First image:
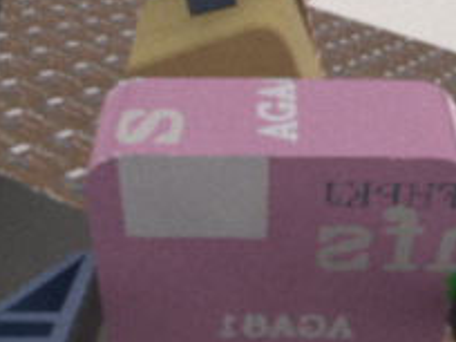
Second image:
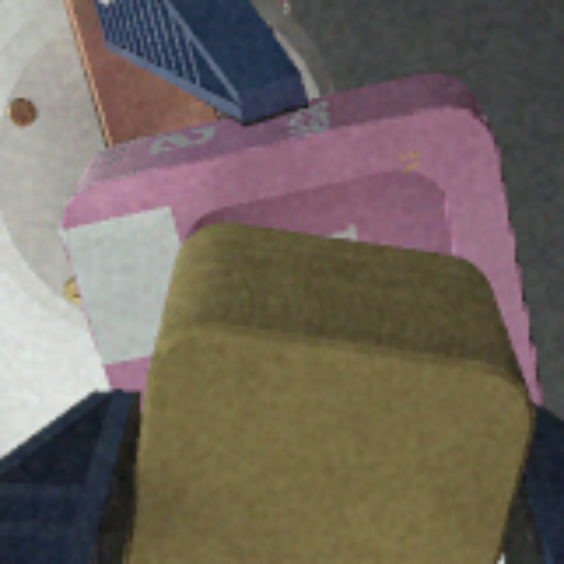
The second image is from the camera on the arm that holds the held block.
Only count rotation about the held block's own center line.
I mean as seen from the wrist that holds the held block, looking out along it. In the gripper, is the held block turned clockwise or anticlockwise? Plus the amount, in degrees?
clockwise, 7 degrees

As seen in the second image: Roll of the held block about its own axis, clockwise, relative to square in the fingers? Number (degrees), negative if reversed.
7
